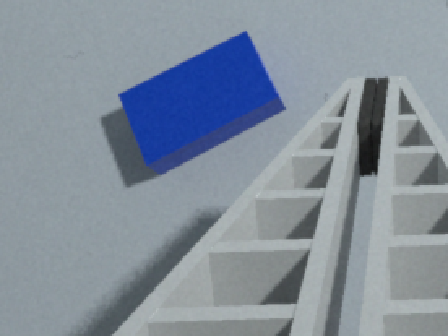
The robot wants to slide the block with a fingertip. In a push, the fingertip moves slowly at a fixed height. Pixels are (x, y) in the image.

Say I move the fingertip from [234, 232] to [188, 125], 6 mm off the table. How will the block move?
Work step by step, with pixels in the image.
In the image, it goes mostly up.
The center of mass is at [204, 102].
The push's line passes left of the center of mass.
Pushing up, left of the center of mass, turns it clockwise.
Answer: It slides, and turns clockwise by about 25° (seen from above).
